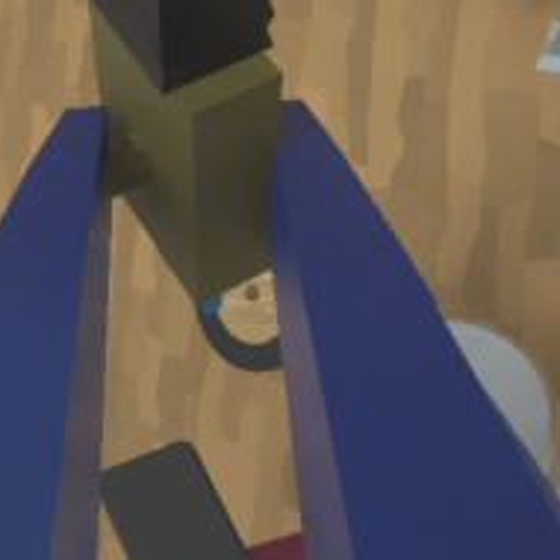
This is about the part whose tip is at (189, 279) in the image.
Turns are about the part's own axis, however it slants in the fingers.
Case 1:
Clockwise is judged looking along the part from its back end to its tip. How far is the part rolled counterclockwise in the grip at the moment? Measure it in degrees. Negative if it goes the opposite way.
28.1
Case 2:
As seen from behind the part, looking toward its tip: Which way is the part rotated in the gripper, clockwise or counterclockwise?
Counterclockwise
